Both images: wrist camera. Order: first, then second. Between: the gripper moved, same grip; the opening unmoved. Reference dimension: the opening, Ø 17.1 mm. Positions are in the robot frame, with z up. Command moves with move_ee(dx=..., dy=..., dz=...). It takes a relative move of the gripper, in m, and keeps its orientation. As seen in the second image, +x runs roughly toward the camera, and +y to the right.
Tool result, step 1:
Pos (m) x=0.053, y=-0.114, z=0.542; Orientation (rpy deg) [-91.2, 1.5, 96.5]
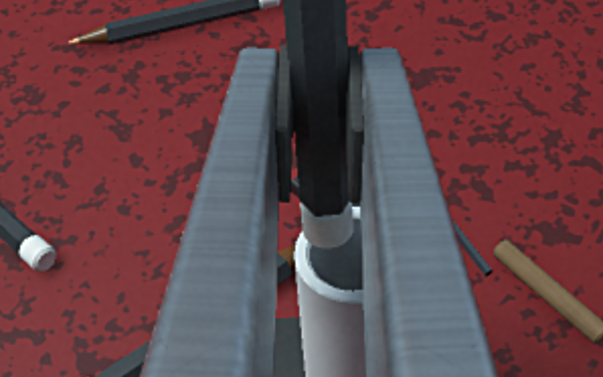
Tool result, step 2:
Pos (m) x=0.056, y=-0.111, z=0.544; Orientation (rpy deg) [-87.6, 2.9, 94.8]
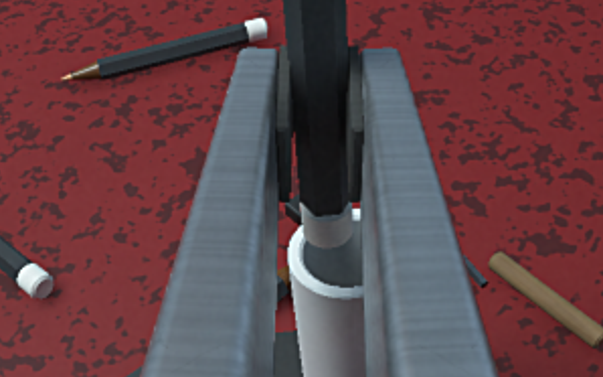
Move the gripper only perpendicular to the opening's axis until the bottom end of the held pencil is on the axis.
move_ee(dx=-0.001, dy=0.003, dz=0.000)
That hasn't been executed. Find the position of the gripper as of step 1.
x=0.053, y=-0.114, z=0.542
